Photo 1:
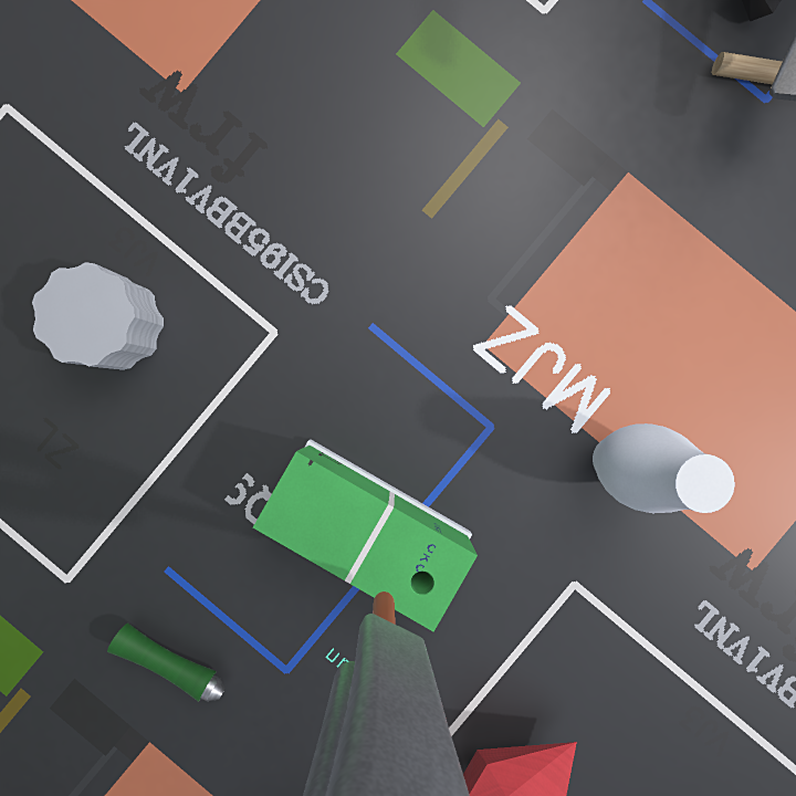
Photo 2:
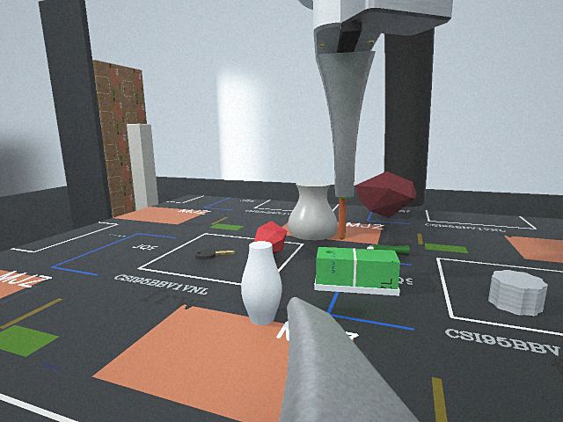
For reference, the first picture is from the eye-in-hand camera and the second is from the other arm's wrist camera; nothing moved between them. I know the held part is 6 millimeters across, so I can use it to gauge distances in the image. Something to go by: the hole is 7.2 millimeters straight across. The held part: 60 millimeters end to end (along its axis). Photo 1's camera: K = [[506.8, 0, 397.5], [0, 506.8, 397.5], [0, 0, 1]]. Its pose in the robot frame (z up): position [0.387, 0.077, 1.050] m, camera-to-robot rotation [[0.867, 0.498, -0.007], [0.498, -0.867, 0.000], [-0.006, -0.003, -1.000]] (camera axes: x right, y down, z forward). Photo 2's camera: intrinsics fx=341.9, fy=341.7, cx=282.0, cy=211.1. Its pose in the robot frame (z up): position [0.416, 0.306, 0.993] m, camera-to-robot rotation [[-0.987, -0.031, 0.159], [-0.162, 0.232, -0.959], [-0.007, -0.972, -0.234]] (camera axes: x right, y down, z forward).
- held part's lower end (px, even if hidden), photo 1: [384, 598]
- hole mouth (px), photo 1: [422, 583]
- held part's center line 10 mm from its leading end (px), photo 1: [383, 612]
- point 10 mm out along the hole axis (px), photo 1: [423, 595]
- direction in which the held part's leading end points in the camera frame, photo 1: [-0.02, 0.03, 1.00]
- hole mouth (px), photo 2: [330, 251]
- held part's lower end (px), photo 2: [341, 239]
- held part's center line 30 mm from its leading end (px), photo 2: [342, 205]
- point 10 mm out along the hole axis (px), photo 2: [330, 240]
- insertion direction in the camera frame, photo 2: [0.01, 0.97, 0.23]
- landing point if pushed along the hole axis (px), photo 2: [341, 249]
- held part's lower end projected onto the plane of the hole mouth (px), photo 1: [384, 587]
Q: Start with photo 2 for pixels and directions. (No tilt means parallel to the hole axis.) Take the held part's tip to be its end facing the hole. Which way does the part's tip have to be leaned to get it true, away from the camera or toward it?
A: Toward
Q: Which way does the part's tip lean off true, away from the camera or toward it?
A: Away
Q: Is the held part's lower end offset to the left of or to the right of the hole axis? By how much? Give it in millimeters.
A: right, 9 mm
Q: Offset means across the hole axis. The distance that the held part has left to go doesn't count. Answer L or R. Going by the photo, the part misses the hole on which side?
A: R
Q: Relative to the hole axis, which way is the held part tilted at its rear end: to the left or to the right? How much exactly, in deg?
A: left, 0.5°
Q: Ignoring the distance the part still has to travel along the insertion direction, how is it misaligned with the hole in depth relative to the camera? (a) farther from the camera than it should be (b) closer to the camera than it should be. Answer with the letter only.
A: a
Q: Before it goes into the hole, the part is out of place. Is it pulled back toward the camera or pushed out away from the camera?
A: Pushed out
